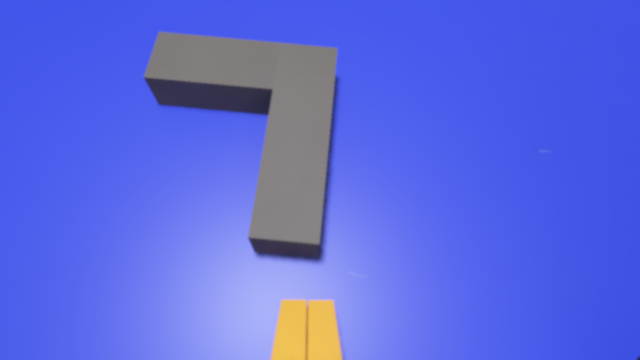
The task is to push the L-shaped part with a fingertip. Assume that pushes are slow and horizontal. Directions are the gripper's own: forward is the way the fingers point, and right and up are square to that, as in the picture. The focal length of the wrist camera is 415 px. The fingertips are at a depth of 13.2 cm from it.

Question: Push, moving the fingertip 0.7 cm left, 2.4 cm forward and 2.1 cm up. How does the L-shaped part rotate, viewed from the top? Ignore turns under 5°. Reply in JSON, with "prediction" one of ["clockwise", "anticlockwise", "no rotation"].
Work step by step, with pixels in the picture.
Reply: The push goes from [307, 311] to [287, 217].
In the picture, it goes mostly up.
The center of mass is at [266, 116]. Projected to the push's height, it's at [267, 120].
The push's line passes through the center of mass.
Pushing up, through the center of mass, slides it with almost no turn.
Answer: {"prediction": "no rotation"}

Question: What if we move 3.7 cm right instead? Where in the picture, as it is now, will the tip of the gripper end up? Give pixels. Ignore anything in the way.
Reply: [425, 313]
